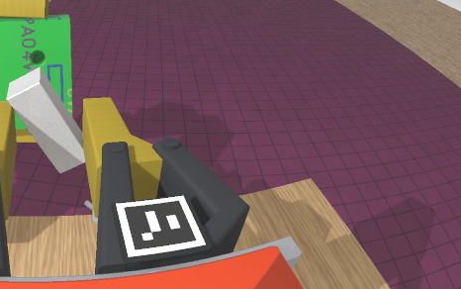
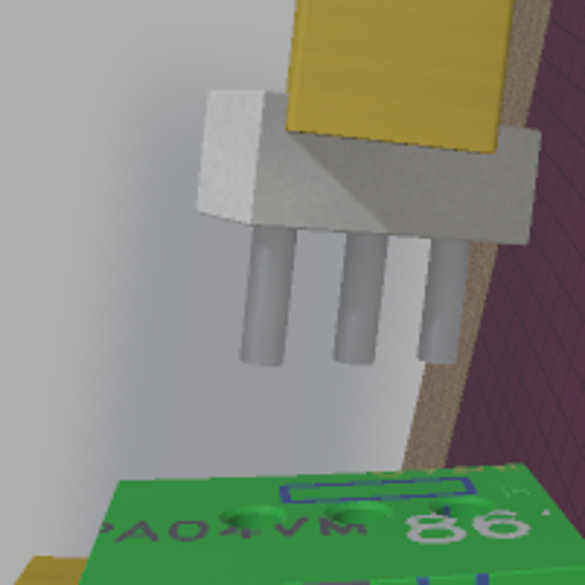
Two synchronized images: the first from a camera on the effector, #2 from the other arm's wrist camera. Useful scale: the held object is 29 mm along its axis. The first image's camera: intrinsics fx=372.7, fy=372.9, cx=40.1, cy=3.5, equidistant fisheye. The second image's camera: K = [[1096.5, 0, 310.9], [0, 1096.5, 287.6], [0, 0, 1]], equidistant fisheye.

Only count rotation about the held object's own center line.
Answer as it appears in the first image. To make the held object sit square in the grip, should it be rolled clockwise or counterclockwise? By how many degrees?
Clockwise, 28°

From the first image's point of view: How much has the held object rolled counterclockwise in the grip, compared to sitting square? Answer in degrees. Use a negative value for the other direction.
28
